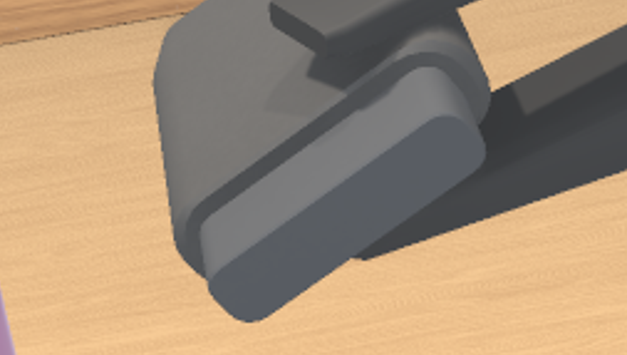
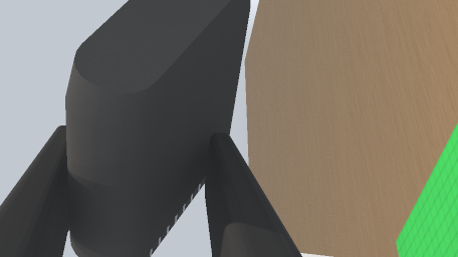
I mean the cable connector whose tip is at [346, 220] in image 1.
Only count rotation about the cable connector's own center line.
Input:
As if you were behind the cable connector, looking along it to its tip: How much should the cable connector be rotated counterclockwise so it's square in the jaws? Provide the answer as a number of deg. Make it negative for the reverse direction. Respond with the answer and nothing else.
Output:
32

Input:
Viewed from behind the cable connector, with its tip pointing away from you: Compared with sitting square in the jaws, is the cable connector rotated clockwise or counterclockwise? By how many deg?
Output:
Clockwise, 32 degrees
